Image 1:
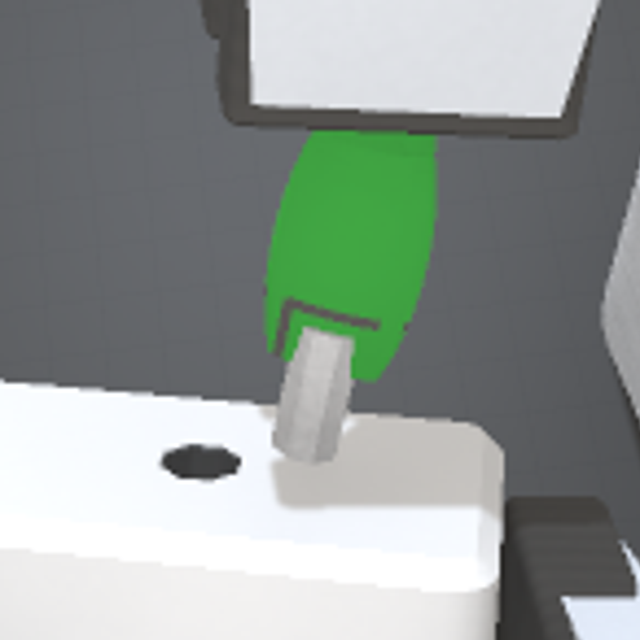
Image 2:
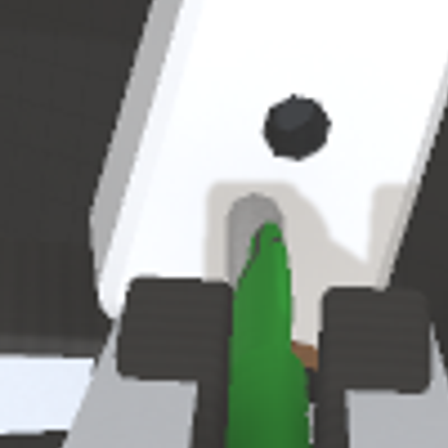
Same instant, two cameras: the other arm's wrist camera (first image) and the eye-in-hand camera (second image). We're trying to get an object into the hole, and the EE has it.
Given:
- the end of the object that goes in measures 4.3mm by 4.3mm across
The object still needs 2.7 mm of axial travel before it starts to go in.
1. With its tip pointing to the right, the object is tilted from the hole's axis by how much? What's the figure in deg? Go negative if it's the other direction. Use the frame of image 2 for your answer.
+8
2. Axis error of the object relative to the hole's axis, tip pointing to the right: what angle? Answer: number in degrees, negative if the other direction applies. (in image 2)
+8
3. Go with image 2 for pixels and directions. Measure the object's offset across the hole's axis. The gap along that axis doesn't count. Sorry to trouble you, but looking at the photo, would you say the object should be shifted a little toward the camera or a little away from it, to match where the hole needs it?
toward
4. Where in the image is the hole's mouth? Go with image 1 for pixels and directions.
[200, 462]
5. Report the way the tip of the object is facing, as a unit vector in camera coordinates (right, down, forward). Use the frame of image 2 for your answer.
[-0.06, -0.38, 0.92]
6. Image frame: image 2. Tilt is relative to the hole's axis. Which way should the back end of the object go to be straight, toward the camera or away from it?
Toward the camera, by 7°.
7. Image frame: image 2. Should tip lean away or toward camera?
away
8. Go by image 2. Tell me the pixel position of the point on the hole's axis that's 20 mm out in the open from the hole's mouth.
[335, 226]
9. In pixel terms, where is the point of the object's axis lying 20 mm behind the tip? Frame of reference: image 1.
[367, 174]
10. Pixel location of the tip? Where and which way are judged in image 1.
[303, 447]
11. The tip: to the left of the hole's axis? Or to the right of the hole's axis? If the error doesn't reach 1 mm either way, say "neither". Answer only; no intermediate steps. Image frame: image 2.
Left
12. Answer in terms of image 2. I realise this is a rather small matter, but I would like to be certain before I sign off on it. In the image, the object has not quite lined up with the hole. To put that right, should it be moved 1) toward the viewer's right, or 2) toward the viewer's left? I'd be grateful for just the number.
1
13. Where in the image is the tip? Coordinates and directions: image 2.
[254, 216]
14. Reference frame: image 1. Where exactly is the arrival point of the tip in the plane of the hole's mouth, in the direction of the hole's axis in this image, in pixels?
[302, 483]
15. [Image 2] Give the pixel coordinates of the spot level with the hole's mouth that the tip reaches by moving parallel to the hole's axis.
[250, 203]
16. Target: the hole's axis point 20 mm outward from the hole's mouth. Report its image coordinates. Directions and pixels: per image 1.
[207, 185]
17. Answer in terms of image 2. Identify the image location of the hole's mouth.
[296, 128]
